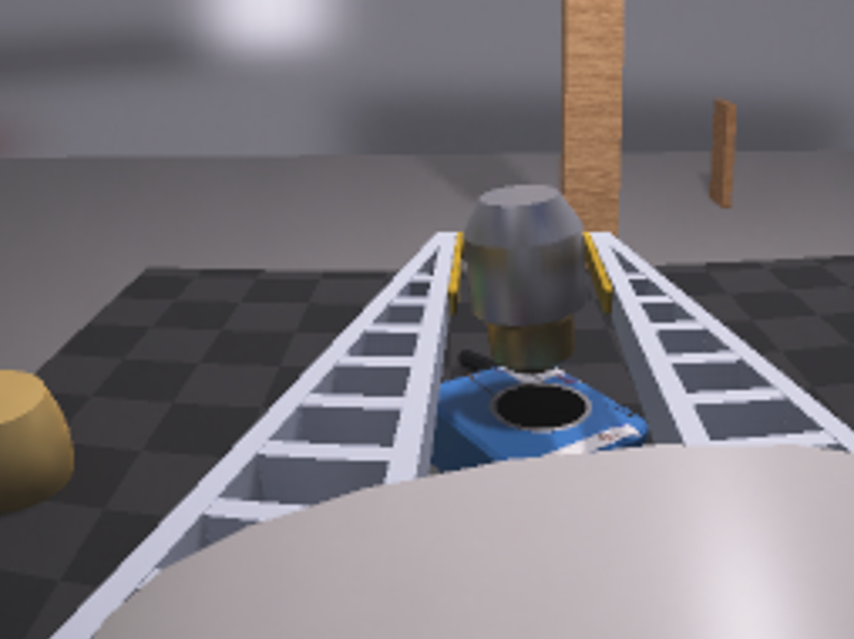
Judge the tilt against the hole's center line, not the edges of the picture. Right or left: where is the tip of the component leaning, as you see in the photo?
right
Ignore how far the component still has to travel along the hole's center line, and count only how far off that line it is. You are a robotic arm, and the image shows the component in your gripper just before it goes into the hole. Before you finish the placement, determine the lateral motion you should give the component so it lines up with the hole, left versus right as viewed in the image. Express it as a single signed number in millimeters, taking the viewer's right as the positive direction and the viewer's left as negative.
+1.8 mm
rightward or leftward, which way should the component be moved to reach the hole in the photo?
rightward
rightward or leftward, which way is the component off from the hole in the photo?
leftward
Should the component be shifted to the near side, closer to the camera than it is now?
Yes
